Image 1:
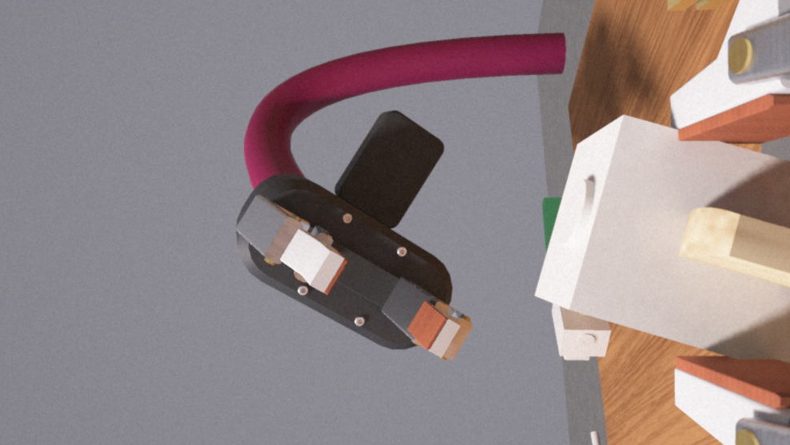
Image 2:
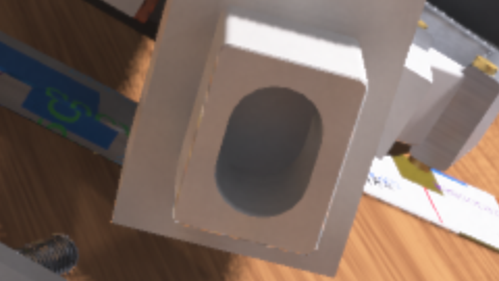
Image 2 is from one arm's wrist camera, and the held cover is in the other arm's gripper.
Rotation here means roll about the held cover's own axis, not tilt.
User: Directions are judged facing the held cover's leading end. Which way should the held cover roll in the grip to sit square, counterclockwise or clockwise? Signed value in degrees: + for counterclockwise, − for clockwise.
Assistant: -16
